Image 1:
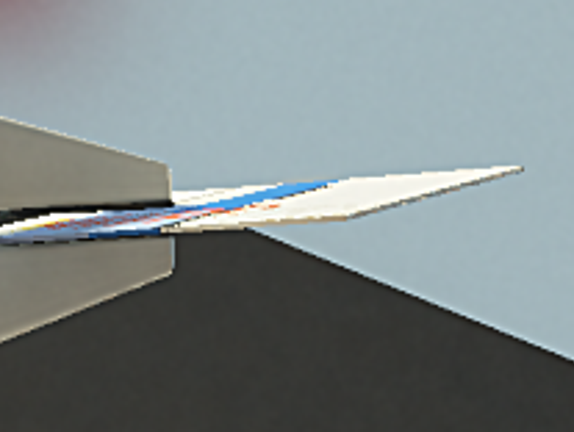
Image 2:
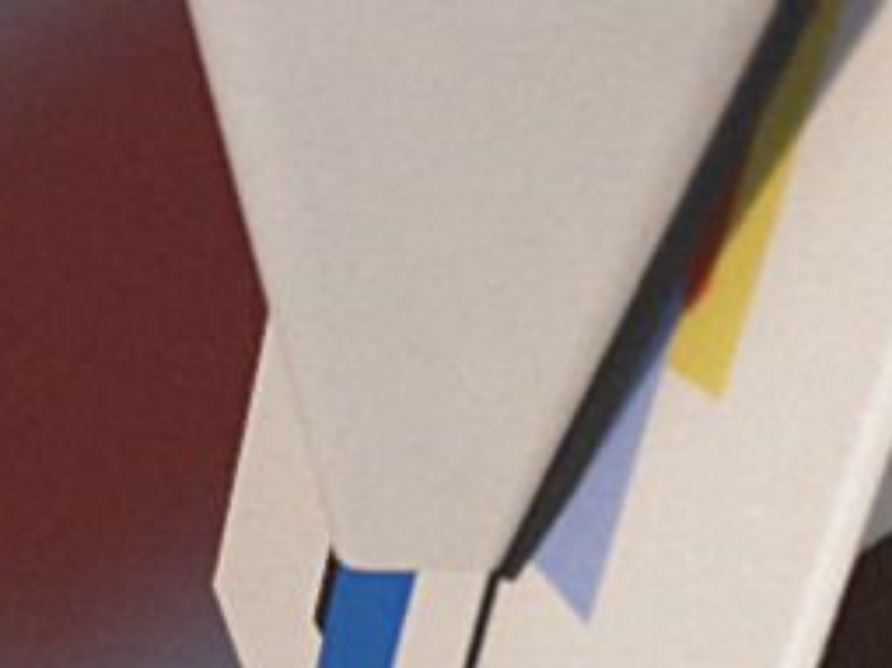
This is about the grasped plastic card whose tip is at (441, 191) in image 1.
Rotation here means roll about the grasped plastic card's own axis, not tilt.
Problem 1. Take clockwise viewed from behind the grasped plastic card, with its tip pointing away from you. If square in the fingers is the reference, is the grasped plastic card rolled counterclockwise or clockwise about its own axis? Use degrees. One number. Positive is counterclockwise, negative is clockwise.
-7
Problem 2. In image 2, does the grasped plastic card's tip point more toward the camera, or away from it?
away
